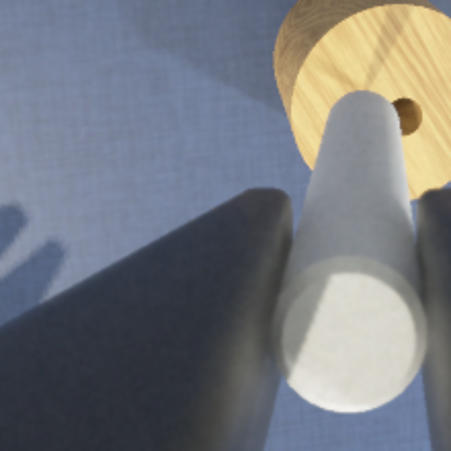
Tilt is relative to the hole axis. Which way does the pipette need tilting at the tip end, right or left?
Left
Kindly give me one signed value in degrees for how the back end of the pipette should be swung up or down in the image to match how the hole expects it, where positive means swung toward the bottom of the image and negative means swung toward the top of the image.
+8°
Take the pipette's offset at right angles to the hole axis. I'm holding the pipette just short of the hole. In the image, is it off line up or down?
up
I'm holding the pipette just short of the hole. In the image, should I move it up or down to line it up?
down
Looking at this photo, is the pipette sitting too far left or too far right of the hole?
It's sitting too far left.
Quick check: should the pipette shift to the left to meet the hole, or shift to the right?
It should shift to the right.
